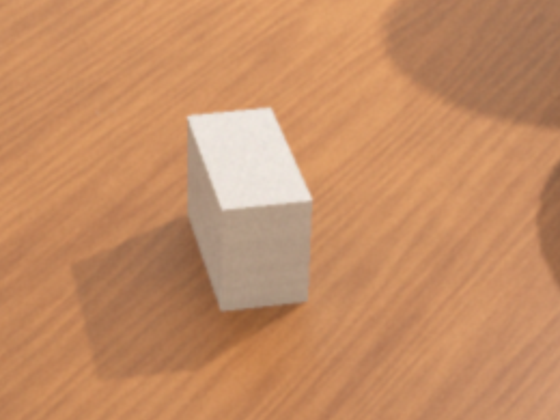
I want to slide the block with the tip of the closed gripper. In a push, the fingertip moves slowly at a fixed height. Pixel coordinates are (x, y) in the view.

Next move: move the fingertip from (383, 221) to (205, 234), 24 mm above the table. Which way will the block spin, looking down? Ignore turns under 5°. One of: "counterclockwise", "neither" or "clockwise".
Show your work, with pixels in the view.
In the view, it goes mostly left.
The center of mass is at (246, 207). Projected to the push's height, it's at (247, 180).
The push's line passes below the center of mass.
Pushing left, below the center of mass, turns it clockwise.
Answer: clockwise
